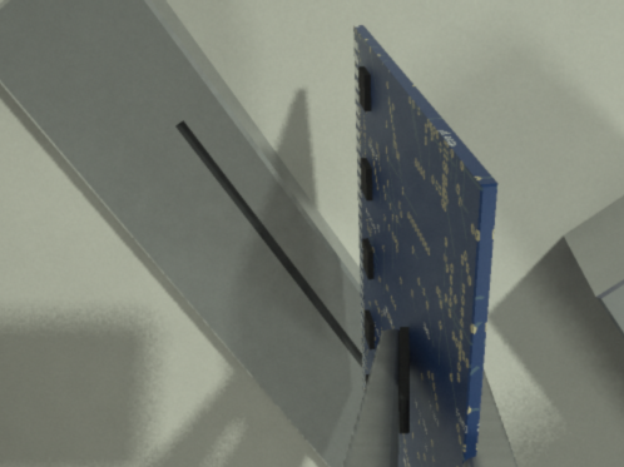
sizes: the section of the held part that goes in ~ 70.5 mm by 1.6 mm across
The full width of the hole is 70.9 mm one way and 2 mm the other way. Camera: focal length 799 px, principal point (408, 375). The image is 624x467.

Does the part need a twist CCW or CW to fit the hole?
It needs a 33° twist CCW.

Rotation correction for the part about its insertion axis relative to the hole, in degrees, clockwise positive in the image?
-33

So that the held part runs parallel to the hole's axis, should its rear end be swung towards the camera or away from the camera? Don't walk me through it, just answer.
Towards

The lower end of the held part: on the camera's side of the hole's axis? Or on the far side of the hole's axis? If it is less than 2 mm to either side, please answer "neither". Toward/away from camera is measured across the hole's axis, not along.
Camera's side

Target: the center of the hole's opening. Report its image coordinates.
(294, 272)

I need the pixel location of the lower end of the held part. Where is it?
(363, 231)

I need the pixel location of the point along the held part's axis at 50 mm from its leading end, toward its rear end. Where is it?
(427, 386)

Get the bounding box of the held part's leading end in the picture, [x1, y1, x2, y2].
[353, 34, 370, 383]

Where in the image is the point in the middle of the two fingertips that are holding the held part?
(425, 344)

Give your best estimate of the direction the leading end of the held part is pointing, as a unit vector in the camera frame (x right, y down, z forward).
[-0.22, -0.55, 0.80]

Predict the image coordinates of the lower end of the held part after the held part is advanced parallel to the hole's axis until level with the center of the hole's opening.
(365, 211)

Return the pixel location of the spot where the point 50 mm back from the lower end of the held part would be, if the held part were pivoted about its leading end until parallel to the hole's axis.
(345, 358)
